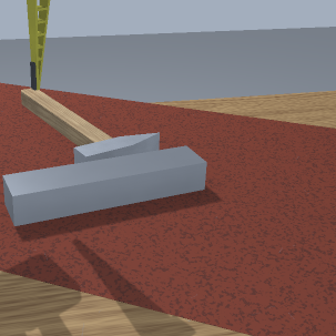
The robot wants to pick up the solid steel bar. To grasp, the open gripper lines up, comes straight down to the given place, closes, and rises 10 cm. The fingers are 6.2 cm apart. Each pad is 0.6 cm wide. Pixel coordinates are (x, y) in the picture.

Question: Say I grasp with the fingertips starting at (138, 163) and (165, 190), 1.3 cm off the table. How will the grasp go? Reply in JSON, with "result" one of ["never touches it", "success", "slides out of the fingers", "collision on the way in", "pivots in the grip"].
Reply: {"result": "pivots in the grip"}
